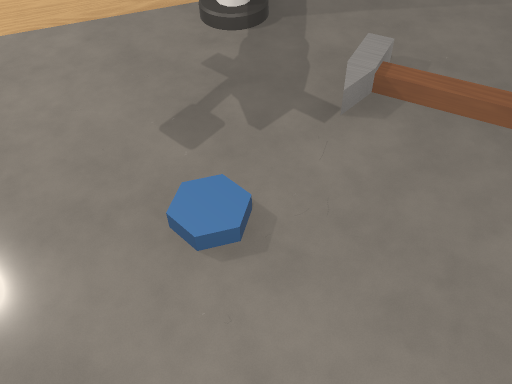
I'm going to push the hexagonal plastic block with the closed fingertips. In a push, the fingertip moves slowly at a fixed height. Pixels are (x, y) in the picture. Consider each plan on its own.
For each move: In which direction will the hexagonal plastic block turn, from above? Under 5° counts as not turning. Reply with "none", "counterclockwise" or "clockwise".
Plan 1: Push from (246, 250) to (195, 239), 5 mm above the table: clockwise
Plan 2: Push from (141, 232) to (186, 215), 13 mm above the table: none
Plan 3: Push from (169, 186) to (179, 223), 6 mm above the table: counterclockwise
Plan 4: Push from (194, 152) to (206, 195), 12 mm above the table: none
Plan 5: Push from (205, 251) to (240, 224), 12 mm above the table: counterclockwise
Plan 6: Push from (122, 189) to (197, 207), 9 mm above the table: none
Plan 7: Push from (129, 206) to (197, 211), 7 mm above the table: none
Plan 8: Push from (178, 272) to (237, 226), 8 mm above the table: counterclockwise
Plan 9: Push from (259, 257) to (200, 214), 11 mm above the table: clockwise
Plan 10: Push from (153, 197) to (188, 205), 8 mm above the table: none
